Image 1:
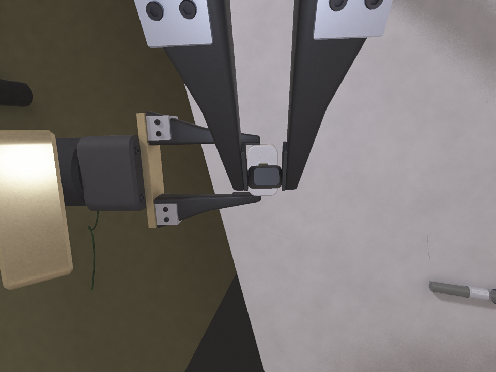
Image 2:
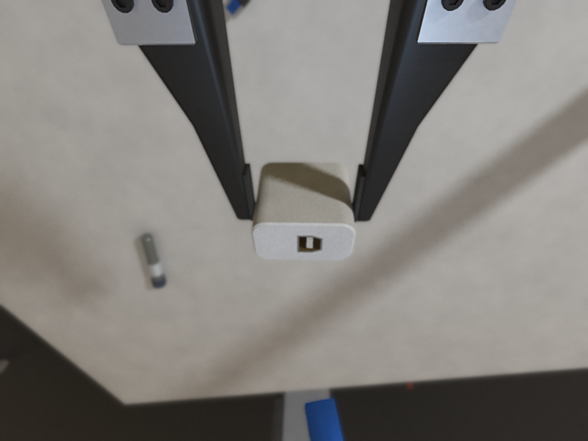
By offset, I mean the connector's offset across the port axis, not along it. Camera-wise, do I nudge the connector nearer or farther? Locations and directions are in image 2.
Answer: farther
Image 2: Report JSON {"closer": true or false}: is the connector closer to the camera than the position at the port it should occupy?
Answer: {"closer": true}
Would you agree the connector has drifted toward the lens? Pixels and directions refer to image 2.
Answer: Yes
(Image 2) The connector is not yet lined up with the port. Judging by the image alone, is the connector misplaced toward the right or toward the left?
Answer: Toward the right
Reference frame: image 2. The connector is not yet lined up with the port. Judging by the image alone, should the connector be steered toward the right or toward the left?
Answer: Toward the left
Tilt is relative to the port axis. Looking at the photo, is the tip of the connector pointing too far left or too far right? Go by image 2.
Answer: It's pointing too far left.
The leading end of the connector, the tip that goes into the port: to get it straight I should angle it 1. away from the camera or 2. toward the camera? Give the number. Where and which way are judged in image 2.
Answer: 1
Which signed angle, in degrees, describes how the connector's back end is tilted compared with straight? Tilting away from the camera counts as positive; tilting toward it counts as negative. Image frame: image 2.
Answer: +6°
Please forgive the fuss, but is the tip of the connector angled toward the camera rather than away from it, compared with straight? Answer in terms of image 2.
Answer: Yes
